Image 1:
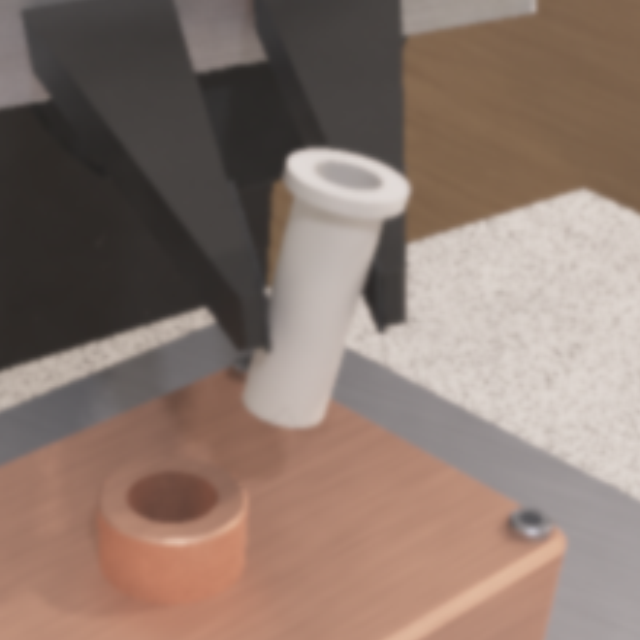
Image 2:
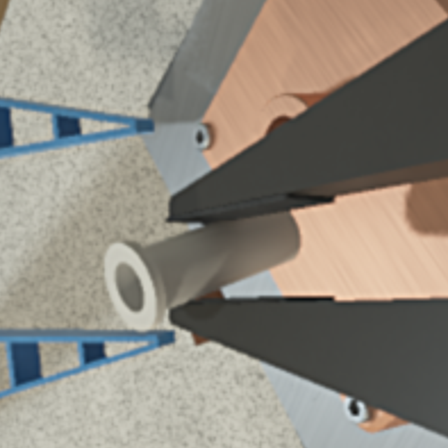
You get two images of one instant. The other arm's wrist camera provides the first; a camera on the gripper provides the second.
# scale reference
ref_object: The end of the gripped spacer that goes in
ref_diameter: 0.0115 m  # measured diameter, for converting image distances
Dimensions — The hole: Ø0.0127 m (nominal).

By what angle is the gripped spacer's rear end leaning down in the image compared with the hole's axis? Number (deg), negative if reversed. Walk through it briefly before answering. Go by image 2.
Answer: Tip at (279, 232)
30 mm back along its center line: (144, 281)
If it were straight, that would be at (137, 248)
The difference has a component of 33.4 px down in the image
At about 5.9 px/mm, that's 33.4 / 5.9 = 5.7 mm
Its rear end leans asin(5.7 / 30) = 11° that way, so its tip points up in the image
Final answer: 11
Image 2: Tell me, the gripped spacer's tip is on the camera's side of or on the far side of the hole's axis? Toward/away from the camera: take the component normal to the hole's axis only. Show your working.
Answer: Image 2: tip at (279, 232), hole at (283, 148)
Image 1: tip at (283, 405), hole at (172, 496)
Let g be the gap along the axis, d the offset away from image 2's camera, and s the offset downward in image 2
s ≈ 15.5 mm
In image 2 it looks 1.1 mm out along the axis: 0.77 g + 0.63 d - 0.03 s = 1.1
In image 1 it looks 12.7 mm out along the axis: 0.82 g - 0.57 d + 0.01 s = 12.7
Solving: g = 9.2 mm, d = -8.8 mm
Final answer: Camera's side
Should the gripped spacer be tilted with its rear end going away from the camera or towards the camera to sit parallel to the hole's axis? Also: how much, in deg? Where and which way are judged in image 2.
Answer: Away, 1 degree
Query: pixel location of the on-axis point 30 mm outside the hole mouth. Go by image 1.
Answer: (173, 298)
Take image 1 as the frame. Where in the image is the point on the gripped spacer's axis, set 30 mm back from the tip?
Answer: (341, 199)
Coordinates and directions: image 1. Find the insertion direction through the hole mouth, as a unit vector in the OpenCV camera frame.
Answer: [0.02, 0.76, 0.65]
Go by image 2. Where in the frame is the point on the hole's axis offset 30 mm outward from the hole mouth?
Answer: (150, 157)
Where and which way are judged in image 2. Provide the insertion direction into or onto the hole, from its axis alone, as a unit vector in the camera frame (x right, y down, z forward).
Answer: [0.89, -0.13, 0.43]
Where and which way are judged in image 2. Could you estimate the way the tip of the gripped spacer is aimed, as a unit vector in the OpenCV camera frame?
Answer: [0.85, -0.32, 0.41]
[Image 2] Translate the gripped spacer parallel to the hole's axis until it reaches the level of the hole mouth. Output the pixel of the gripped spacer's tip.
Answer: (318, 228)
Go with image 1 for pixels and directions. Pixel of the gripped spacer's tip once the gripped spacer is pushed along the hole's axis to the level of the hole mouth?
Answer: (279, 460)
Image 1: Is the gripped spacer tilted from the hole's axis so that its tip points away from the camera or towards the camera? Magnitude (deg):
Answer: Towards, 2 degrees
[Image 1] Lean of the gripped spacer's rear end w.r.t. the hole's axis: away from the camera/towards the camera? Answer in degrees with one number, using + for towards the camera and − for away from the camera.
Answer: -2
